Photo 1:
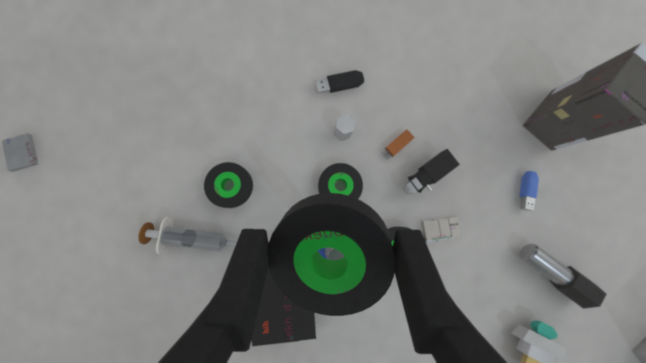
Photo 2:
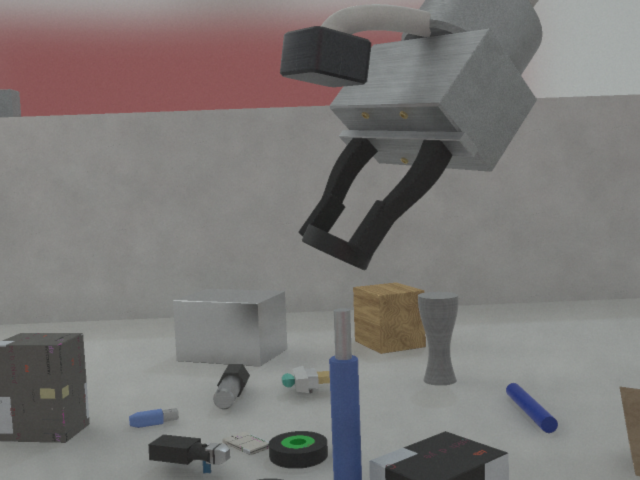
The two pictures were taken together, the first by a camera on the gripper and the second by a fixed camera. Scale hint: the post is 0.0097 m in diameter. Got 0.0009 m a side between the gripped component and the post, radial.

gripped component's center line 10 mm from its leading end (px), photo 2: [340, 239]
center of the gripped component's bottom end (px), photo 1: [332, 246]
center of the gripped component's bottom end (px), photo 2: [333, 256]

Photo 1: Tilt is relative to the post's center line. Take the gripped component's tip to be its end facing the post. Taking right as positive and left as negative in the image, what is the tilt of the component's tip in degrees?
11°

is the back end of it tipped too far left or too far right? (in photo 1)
left
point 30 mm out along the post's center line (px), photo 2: [340, 258]
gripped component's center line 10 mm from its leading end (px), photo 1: [329, 262]
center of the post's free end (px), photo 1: [338, 258]
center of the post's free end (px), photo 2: [341, 310]
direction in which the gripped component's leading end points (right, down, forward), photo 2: [-0.42, 0.91, 0.01]
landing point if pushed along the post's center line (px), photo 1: [325, 238]

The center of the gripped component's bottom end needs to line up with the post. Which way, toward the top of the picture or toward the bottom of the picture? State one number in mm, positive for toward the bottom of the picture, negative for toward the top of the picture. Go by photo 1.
+8.9

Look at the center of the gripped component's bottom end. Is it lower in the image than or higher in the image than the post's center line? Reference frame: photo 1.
higher
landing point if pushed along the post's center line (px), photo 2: [335, 313]

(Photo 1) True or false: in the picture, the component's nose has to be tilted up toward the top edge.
False

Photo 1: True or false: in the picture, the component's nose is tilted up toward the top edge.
True
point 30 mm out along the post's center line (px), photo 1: [348, 270]
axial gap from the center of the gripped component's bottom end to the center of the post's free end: 32.8 mm
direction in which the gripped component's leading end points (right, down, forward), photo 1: [0.13, -0.29, 0.95]
